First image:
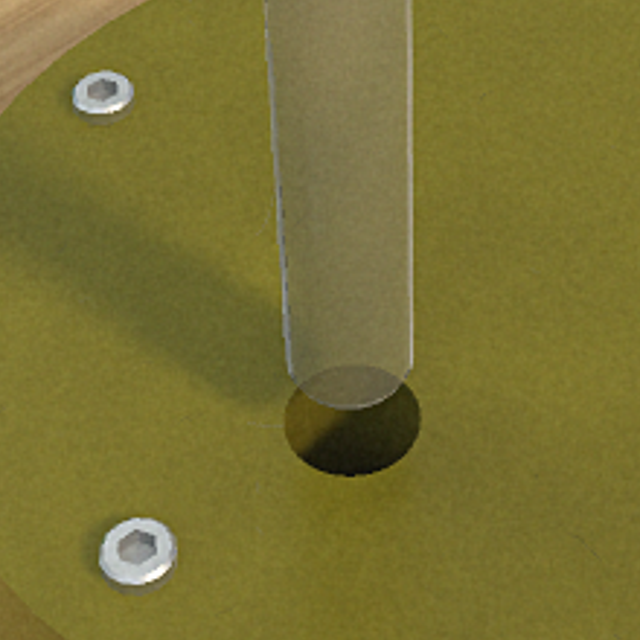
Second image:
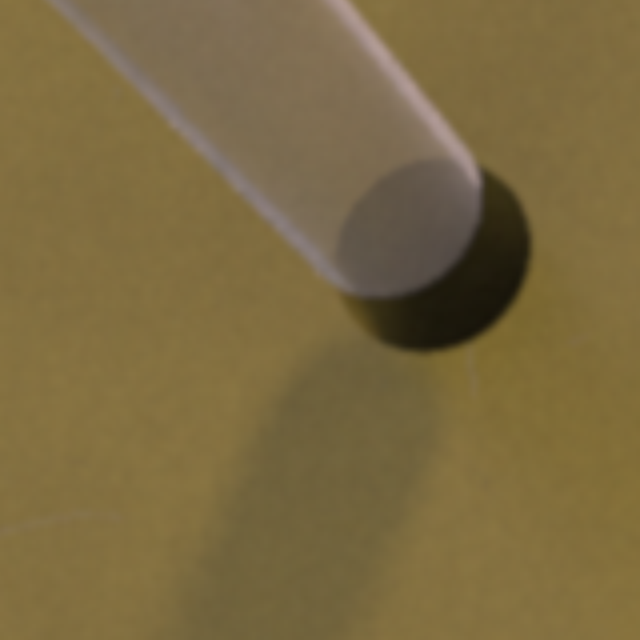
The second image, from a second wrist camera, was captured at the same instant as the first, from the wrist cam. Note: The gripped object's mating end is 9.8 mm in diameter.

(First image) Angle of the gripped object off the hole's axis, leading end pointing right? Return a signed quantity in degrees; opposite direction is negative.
0
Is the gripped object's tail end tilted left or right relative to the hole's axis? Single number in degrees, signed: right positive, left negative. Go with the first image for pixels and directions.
0
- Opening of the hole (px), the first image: (352, 419)
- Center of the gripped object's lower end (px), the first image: (350, 362)
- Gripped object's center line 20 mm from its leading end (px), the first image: (343, 174)
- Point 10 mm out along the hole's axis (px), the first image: (349, 332)
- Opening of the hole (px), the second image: (432, 254)
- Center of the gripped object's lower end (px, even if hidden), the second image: (393, 210)
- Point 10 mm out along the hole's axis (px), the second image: (372, 187)
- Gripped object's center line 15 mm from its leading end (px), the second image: (295, 101)
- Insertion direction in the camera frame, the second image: [0.39, 0.43, 0.82]
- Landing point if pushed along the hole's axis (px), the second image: (432, 254)
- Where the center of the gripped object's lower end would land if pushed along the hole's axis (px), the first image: (352, 419)
